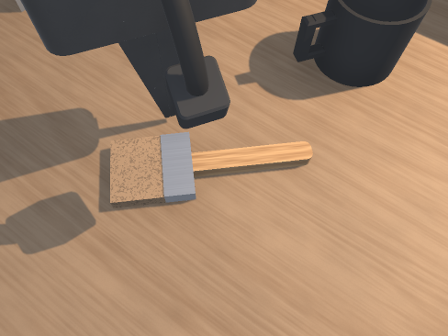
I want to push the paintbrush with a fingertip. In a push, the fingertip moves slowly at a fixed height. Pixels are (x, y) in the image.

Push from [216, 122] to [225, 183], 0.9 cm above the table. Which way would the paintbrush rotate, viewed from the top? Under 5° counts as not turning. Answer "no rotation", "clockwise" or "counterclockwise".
clockwise
